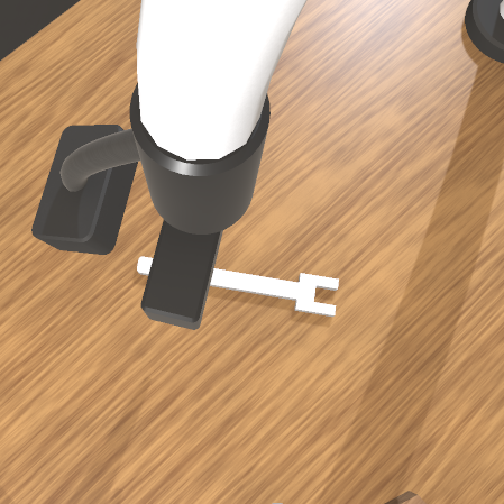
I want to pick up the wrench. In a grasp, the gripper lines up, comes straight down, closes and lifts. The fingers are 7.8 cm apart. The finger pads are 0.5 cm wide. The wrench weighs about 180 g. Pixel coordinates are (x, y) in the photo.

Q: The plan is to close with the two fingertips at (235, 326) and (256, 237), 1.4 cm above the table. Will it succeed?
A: No
